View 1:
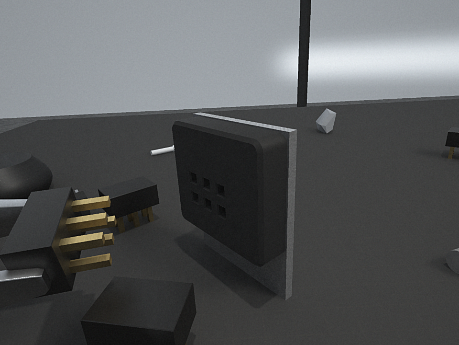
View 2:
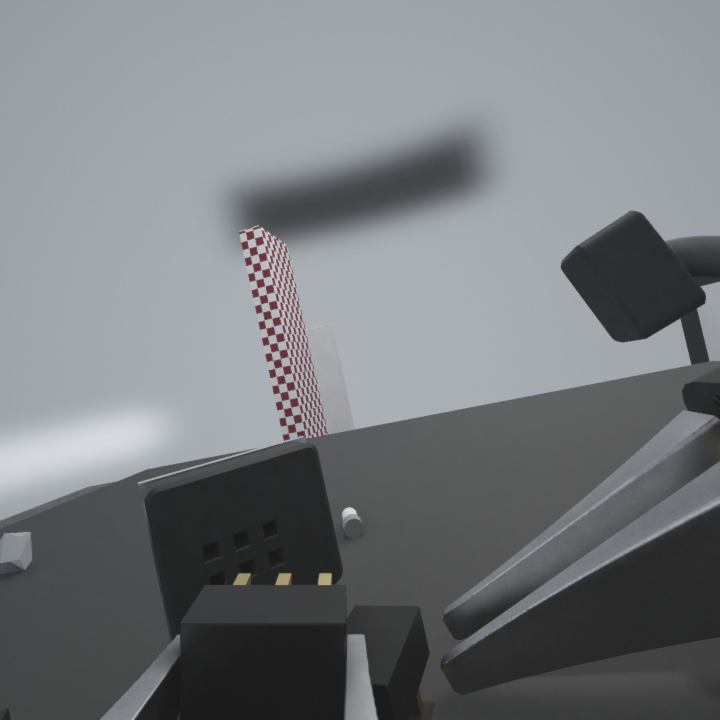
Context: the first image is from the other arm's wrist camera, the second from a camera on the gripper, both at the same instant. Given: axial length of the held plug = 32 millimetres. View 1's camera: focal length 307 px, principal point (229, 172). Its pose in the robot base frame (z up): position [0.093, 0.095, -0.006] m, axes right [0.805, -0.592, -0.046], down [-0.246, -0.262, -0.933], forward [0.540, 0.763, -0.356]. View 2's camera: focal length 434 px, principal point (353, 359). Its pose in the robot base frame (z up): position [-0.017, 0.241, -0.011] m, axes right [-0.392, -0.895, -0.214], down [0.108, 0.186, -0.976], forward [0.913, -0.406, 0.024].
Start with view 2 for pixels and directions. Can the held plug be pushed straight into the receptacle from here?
No. Swing the held plug's rear end 27 degrees right and 8 degrees toward the top of the picture, pivoting on its leading end. Turn it 12 degrees counterclockwise, as seen from its rear end. Move the held plug 1.2 mm toward the bottom of the picture. Then guide it straight in.
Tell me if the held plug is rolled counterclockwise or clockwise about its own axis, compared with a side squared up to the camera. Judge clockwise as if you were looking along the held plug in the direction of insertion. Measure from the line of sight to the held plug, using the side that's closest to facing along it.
Counterclockwise
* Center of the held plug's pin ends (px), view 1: (110, 228)
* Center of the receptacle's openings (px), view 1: (206, 194)
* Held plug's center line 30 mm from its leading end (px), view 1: (34, 241)
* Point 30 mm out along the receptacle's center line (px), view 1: (155, 213)
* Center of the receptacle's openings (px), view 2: (245, 555)
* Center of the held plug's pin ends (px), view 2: (285, 599)
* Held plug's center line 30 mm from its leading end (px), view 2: (264, 672)
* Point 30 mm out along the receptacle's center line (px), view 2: (265, 579)
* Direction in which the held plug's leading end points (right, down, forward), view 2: [0.00, 0.00, 1.00]
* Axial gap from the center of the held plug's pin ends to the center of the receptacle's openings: 51.9 mm
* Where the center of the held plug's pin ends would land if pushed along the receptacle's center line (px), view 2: (245, 551)
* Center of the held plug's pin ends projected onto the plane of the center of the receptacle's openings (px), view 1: (206, 192)
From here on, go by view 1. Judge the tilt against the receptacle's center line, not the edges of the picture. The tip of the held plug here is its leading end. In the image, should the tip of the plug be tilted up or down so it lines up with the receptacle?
up
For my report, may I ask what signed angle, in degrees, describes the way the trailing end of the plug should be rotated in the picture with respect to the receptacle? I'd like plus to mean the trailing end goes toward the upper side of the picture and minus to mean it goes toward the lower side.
-12°
